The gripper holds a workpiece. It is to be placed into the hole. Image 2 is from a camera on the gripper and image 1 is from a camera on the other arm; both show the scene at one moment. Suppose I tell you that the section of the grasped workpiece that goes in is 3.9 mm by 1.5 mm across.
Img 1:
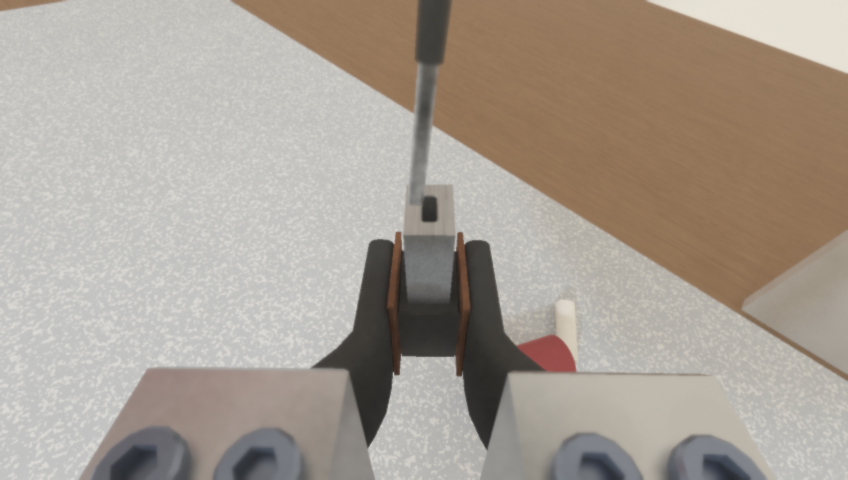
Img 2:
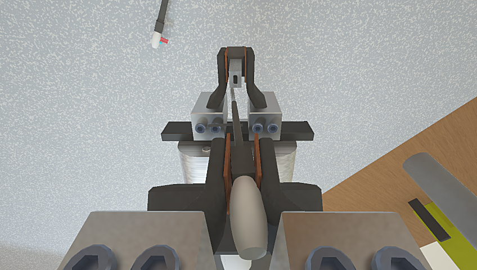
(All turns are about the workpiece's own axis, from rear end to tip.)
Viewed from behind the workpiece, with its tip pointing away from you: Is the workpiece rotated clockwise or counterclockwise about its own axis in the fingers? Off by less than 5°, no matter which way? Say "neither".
neither
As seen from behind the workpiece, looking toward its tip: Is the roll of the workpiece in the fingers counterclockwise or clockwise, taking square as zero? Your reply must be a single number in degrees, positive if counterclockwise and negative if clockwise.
0
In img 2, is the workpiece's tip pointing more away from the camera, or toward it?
Away
